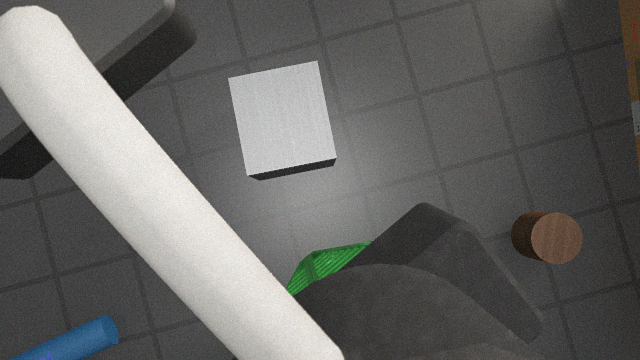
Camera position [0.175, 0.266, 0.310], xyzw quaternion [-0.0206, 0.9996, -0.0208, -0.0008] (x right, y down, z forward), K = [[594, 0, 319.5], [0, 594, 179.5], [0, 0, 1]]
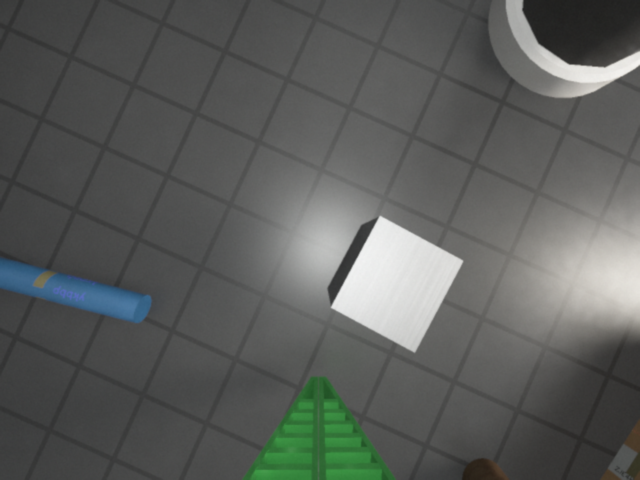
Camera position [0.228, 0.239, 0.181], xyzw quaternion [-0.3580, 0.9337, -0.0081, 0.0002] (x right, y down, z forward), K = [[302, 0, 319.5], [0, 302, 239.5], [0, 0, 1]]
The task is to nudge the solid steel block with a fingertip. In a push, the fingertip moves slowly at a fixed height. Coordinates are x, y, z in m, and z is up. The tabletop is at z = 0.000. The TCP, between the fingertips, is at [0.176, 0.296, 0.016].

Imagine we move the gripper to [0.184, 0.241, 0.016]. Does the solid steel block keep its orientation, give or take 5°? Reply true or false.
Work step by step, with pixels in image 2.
The push goes from [318, 386] to [374, 300].
In image 2, it goes mostly up.
The center of mass is at [383, 276]. Projected to the push's height, it's at [378, 274].
The push's line passes right of the center of mass.
Pushing up, right of the center of mass, turns it counterclockwise.
Answer: false

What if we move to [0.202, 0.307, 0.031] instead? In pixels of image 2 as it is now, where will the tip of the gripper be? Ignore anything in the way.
[264, 383]
